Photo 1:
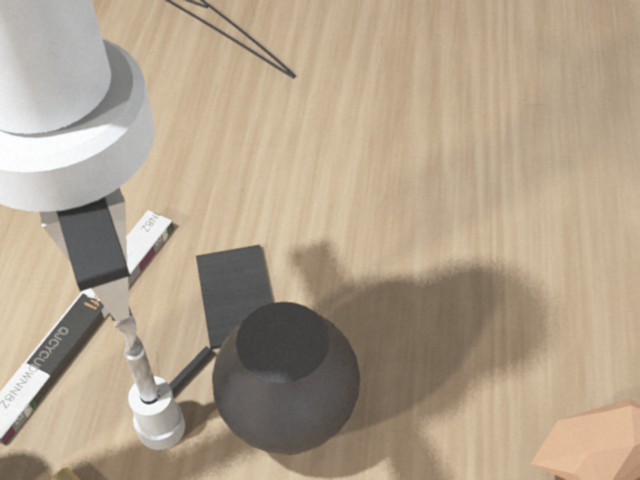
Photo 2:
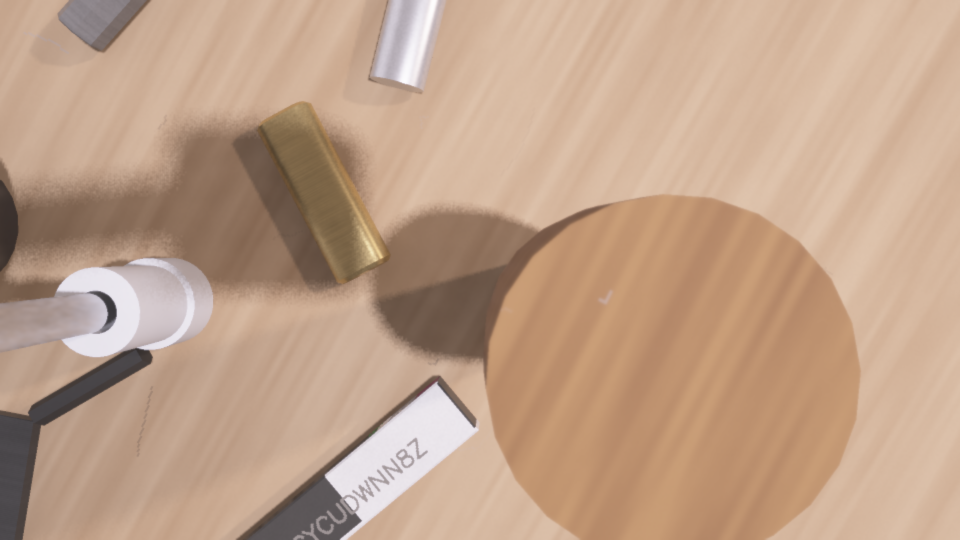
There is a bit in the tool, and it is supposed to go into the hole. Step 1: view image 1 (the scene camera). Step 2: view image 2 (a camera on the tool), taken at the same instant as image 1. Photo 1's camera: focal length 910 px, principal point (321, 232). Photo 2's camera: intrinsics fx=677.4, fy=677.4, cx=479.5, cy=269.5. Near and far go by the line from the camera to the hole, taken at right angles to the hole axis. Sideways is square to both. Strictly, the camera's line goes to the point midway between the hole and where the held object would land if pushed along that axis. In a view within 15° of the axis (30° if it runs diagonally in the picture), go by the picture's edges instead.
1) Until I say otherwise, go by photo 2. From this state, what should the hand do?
It's lined up and straight, so slide it straight in.
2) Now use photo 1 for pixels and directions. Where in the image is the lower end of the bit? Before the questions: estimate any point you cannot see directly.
(149, 393)
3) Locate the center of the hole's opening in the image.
(150, 395)
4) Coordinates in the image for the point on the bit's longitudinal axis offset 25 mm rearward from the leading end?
(141, 370)
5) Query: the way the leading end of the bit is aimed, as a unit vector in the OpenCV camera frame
[0.01, 0.61, 0.79]
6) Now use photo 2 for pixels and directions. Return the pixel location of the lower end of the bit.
(90, 313)
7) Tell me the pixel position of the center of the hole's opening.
(95, 312)
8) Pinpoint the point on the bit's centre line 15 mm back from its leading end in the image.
(50, 319)
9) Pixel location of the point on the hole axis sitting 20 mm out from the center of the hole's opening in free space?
(42, 320)
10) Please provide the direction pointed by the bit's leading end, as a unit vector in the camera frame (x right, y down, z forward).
[0.03, -0.04, 1.00]
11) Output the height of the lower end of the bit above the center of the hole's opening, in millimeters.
2.4
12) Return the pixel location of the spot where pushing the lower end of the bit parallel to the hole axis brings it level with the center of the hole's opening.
(95, 312)
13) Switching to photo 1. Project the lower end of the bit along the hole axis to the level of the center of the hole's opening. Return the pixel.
(150, 395)
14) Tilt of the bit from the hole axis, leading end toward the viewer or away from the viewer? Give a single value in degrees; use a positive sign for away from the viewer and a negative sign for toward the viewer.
0
